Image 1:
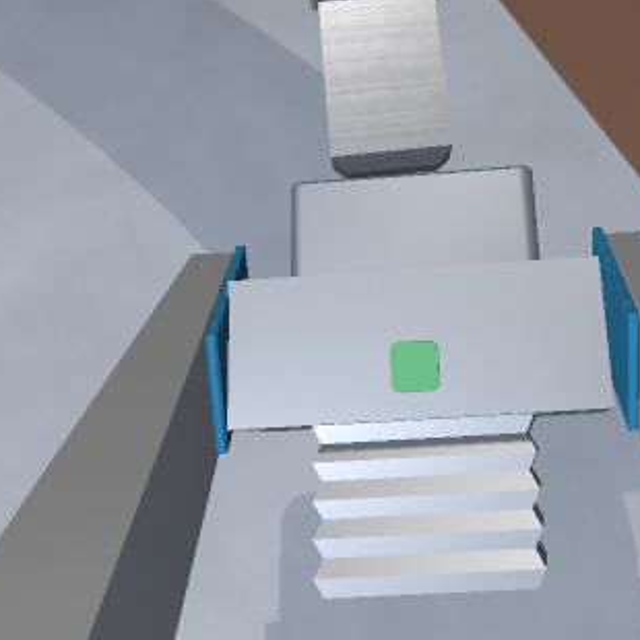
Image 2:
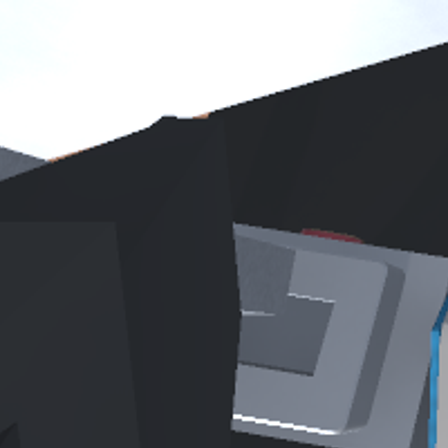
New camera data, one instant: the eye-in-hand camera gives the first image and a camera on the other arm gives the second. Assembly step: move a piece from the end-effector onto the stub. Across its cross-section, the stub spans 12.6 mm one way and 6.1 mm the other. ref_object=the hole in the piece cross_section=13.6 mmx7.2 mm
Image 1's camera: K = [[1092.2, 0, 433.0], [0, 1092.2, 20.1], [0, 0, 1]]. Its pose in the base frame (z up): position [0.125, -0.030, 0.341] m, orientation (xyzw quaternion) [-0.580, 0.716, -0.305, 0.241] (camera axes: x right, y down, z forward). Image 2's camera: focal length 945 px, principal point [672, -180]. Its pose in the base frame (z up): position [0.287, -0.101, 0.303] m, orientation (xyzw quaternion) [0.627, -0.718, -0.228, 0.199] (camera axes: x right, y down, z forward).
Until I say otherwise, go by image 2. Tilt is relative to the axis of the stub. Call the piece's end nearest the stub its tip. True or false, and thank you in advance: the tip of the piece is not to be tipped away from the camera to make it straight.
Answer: False
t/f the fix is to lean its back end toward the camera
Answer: true
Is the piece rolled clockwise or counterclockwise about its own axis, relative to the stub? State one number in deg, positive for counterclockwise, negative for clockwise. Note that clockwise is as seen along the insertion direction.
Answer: 8
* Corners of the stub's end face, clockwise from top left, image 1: [347, 173], [438, 164], [437, 170], [348, 179]
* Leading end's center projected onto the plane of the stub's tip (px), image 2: [250, 327]
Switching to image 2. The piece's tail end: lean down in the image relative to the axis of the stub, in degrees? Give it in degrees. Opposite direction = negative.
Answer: 1
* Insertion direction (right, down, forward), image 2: [-0.04, -0.50, -0.87]
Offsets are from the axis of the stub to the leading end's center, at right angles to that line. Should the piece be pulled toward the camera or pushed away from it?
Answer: pushed
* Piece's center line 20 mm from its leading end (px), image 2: [319, 334]
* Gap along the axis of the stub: 3.2 mm
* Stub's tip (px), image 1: [393, 171]
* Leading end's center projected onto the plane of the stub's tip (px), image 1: [415, 160]
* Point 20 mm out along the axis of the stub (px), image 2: [308, 295]
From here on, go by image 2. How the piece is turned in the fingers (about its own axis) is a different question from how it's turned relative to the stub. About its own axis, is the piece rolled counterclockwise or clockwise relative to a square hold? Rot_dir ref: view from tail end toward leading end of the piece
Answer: Counterclockwise
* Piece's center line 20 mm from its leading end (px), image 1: [429, 400]
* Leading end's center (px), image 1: [419, 191]
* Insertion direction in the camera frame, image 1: [-0.11, -0.93, 0.35]
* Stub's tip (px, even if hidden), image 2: [237, 283]
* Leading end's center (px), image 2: [262, 328]
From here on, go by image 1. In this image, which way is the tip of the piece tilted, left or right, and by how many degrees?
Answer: Right, 3 degrees
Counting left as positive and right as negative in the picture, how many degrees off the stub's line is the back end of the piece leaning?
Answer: 3°
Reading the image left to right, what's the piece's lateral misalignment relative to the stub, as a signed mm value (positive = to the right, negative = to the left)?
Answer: +2.4 mm
